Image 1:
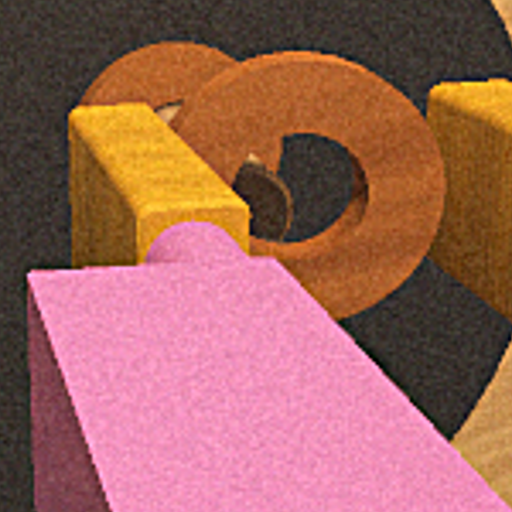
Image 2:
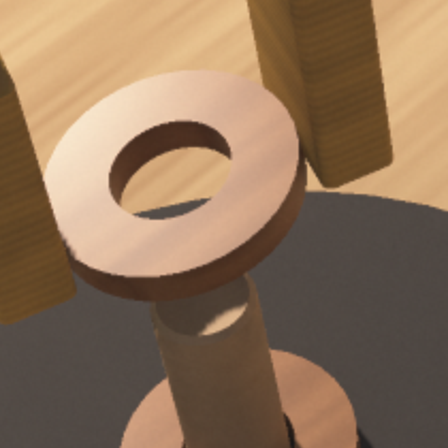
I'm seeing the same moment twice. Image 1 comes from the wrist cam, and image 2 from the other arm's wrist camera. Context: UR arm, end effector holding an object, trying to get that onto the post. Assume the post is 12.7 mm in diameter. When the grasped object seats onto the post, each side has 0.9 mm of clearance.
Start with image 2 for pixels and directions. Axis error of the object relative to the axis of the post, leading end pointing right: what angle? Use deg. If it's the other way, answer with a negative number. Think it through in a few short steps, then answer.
Leading end at (181, 195)
10 mm back along its center line: (159, 142)
If it were straight, that would be at (167, 138)
The difference has a component of 8.5 px left
At about 8.92 px/mm, that's 8.5 / 8.92 = 1.0 mm
Its rear end leans asin(1.0 / 10) = 6° that way, so its leading end points right
So: 6
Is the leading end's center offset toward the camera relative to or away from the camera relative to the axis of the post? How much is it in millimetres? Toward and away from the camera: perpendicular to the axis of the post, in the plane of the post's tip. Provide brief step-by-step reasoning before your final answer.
Image 2: leading end at (181, 195), post at (202, 297)
Image 1: leading end at (287, 183), post at (242, 215)
Let g be the gap along the axis, d the offset away from image 2's camera, and s the offset to the right in image 2
s ≈ 0.4 mm
In image 2 it looks 12.2 mm out along the axis: 0.64 g + 0.77 d = 12.2
In image 1 it looks 0.5 mm out along the axis: 0.43 g - 0.56 d + 0.71 s = 0.5
Solving: g = 10.1 mm, d = 7.4 mm
So: Away, 7.4 mm
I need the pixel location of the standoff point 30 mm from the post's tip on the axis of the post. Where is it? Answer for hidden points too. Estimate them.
(160, 127)
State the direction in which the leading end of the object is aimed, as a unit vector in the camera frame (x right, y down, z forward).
[0.12, 0.69, 0.71]
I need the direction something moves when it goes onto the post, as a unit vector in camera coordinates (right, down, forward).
[0.03, 0.73, 0.68]
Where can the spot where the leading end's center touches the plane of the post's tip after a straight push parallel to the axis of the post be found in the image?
(194, 250)
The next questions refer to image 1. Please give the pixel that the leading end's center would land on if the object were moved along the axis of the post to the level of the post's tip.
(258, 158)
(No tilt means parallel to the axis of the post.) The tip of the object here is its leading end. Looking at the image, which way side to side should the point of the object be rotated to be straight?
Left
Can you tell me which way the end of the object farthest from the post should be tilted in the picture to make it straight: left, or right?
Right
